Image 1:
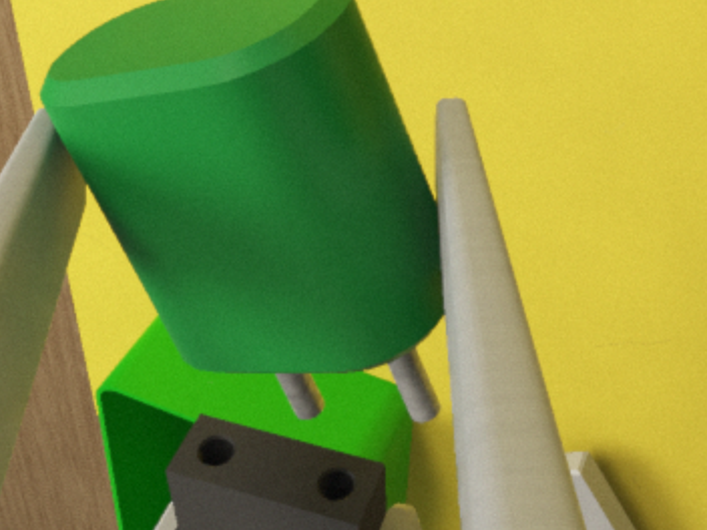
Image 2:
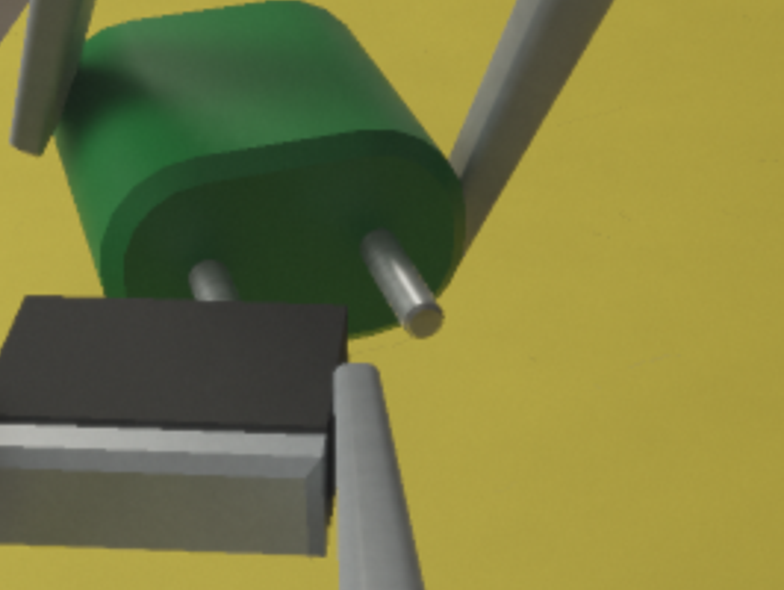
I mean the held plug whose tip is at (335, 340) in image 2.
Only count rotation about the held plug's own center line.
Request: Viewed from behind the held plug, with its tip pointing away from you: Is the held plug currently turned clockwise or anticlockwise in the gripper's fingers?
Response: clockwise
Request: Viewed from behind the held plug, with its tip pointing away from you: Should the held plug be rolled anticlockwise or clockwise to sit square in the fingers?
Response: anticlockwise
